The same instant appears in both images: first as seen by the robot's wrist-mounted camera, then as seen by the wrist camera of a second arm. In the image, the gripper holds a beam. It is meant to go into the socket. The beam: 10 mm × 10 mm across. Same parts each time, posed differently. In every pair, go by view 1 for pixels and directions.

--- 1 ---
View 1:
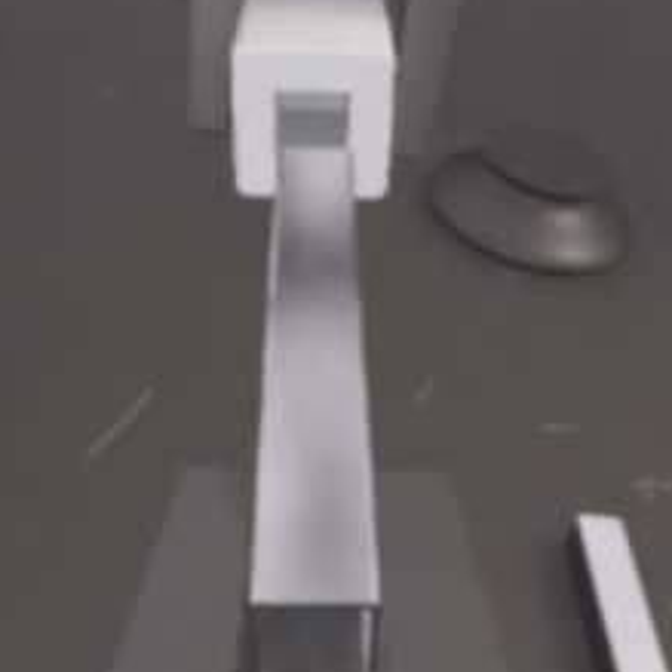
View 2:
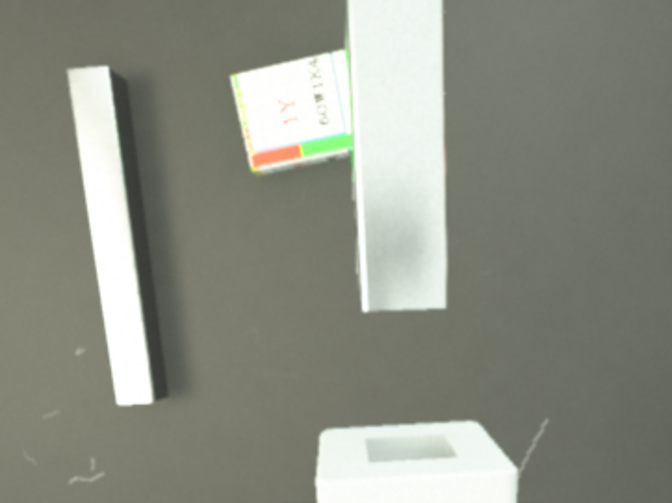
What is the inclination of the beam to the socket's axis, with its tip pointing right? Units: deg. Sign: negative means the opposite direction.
0

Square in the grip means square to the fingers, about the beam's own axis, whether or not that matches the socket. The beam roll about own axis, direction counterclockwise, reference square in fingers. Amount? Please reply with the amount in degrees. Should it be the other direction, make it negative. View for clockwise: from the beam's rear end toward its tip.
0

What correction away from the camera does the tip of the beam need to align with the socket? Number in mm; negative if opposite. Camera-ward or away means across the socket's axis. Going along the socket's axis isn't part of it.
-0.3

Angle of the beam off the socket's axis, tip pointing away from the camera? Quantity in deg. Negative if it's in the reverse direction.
0

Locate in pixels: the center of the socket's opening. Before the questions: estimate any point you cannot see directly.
(312, 126)

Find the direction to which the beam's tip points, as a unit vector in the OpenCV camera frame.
[-0.01, -0.61, 0.79]

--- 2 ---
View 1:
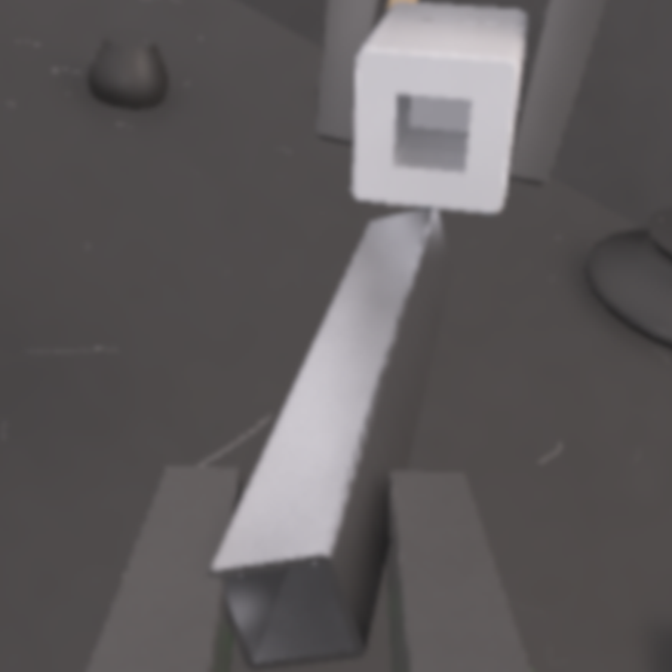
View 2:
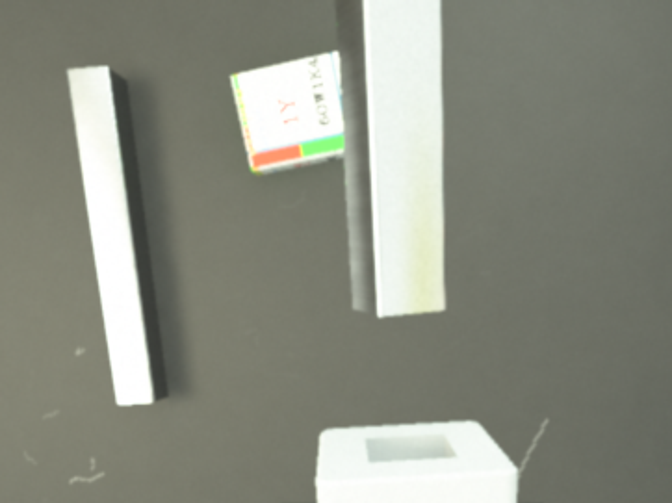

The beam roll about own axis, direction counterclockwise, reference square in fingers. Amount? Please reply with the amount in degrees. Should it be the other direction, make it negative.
19

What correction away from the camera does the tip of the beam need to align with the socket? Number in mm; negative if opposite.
-10.7

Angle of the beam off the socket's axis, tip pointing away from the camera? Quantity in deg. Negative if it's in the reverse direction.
3

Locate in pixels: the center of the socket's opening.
(431, 133)

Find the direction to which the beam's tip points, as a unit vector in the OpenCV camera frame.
[0.18, -0.47, 0.86]

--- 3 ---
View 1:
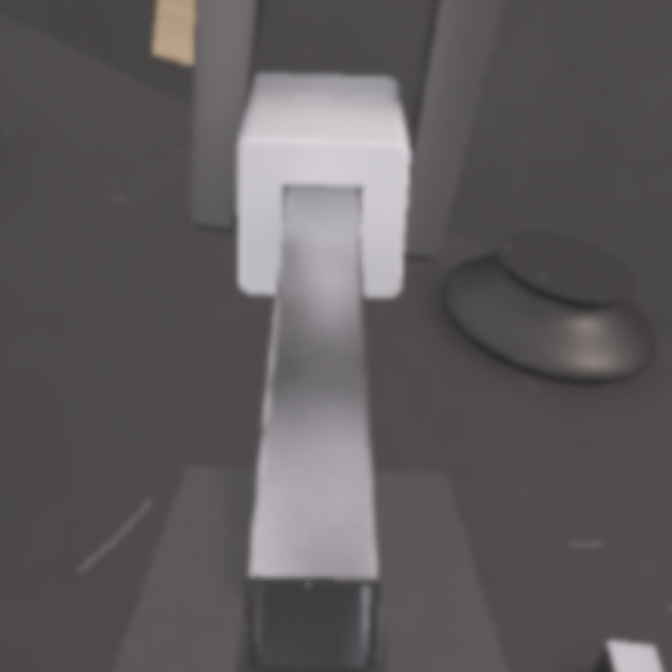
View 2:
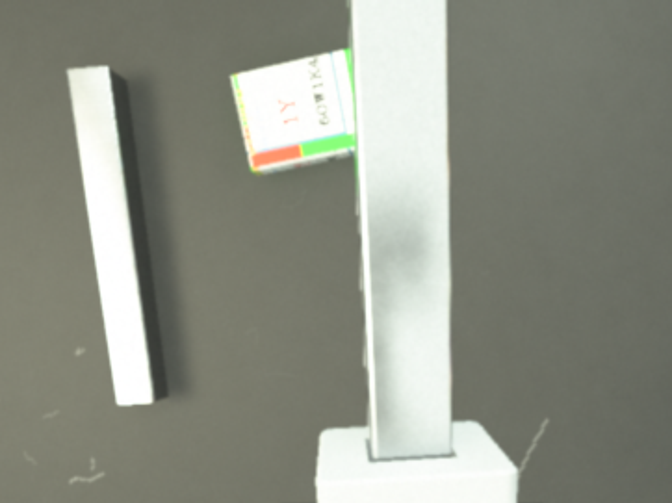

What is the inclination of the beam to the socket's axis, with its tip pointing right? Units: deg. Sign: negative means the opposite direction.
0

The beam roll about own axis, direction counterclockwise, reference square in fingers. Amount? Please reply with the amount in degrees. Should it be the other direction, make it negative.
0

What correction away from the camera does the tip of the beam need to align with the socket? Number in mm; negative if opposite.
0.0

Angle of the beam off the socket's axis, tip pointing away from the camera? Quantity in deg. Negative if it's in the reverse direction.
0

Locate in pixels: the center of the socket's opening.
(321, 222)

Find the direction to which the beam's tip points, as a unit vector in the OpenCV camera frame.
[0.00, -0.53, 0.85]

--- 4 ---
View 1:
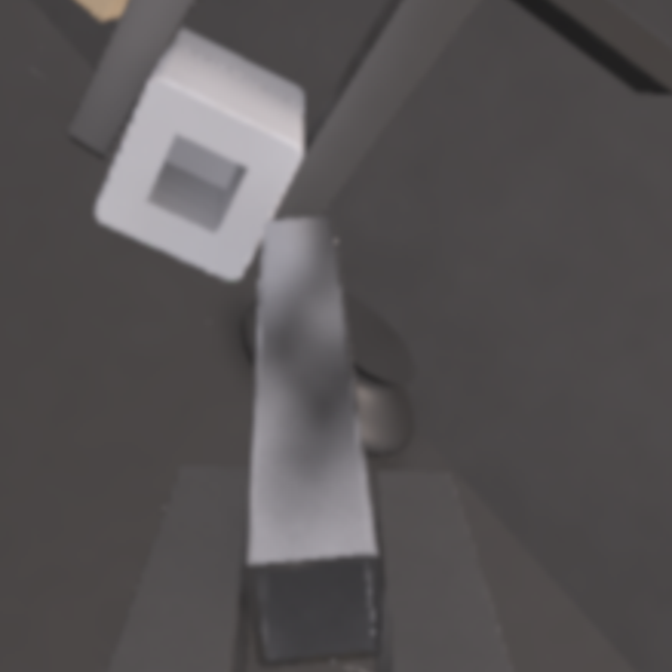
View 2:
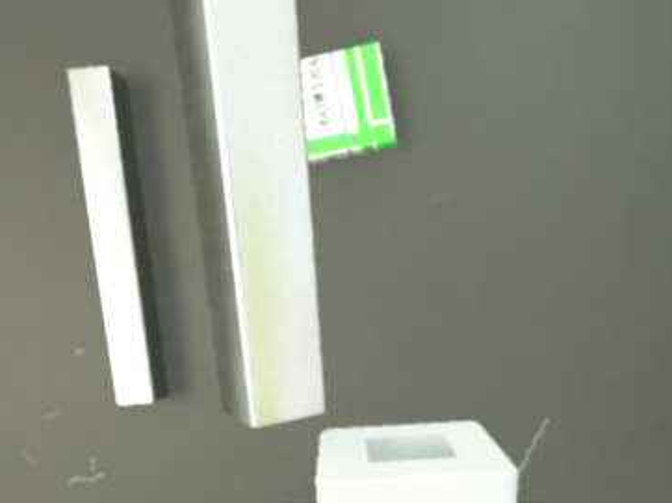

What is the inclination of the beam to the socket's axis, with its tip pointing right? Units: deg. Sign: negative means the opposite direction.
-1

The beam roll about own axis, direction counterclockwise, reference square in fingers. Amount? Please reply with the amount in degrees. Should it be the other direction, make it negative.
6

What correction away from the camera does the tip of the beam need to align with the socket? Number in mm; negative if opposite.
-5.5

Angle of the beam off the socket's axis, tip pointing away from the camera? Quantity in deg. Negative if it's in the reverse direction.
2

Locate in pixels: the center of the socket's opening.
(196, 185)

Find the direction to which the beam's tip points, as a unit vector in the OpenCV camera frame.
[-0.04, -0.46, 0.88]

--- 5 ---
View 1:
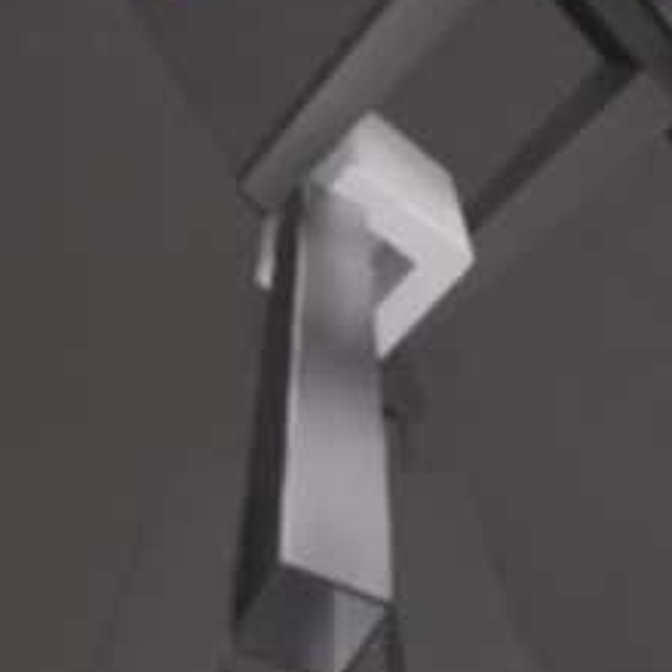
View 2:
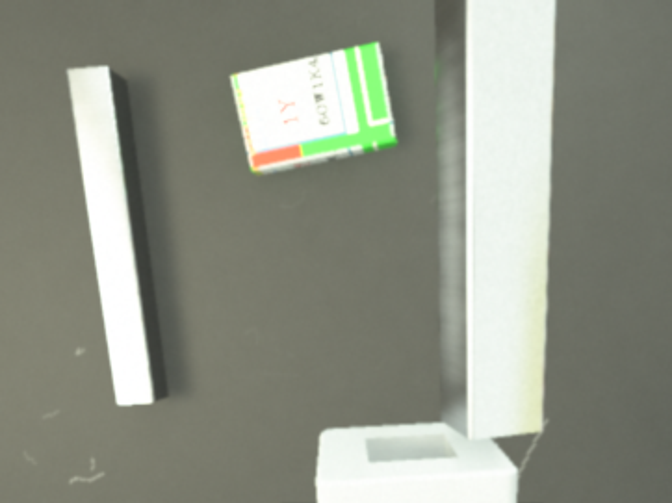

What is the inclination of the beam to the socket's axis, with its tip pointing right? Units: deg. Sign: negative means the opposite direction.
0

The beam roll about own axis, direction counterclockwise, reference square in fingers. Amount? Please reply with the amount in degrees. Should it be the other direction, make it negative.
-25

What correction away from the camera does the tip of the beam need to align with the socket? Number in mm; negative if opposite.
8.6

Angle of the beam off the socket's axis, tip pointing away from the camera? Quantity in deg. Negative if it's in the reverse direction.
0

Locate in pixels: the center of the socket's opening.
(364, 269)

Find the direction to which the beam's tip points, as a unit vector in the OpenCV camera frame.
[0.00, -0.53, 0.85]

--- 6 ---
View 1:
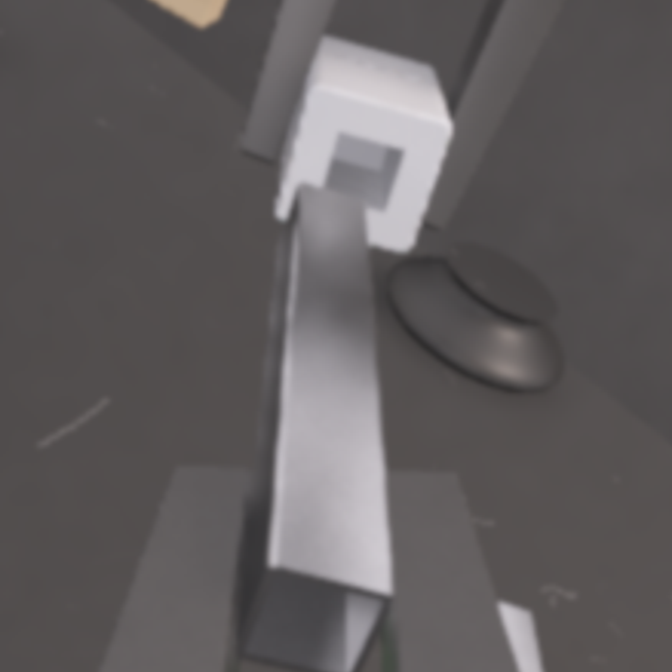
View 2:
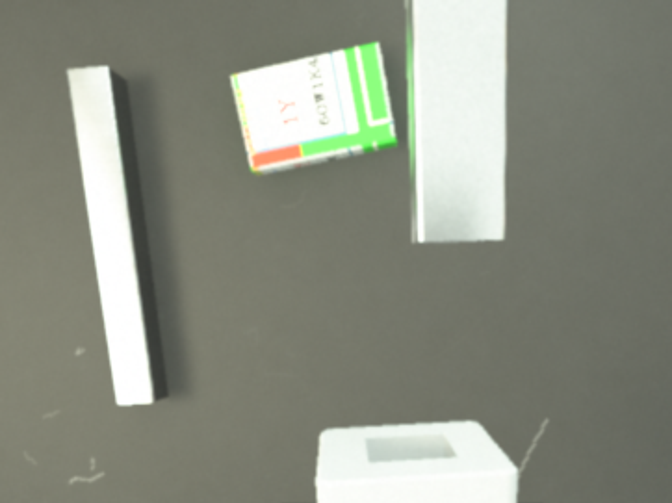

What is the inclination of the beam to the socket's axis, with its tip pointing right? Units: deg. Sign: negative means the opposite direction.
0

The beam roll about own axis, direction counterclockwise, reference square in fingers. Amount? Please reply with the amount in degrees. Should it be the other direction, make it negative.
-17

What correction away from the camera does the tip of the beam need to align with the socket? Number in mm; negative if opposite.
1.9

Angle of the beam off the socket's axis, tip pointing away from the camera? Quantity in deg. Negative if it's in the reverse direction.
0

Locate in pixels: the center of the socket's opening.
(362, 173)

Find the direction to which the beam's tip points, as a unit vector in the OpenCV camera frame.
[0.00, -0.53, 0.85]
